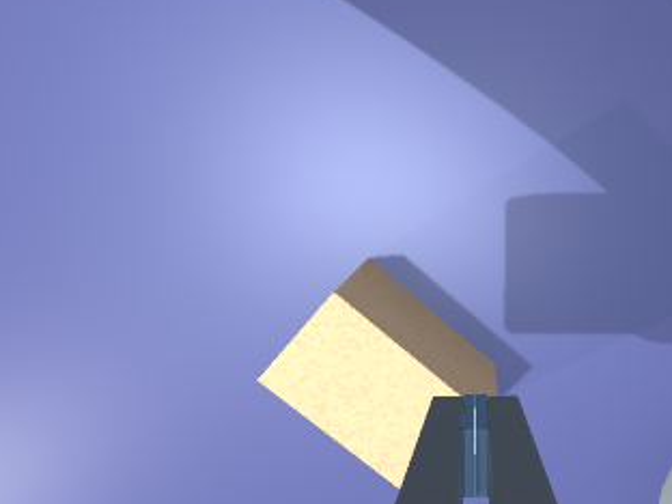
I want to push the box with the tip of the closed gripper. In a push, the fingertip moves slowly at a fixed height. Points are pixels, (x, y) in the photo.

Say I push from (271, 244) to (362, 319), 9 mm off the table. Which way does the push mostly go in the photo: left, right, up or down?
right

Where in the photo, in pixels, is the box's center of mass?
(393, 370)

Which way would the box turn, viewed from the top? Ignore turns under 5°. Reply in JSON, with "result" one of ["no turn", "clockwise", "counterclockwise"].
{"result": "no turn"}
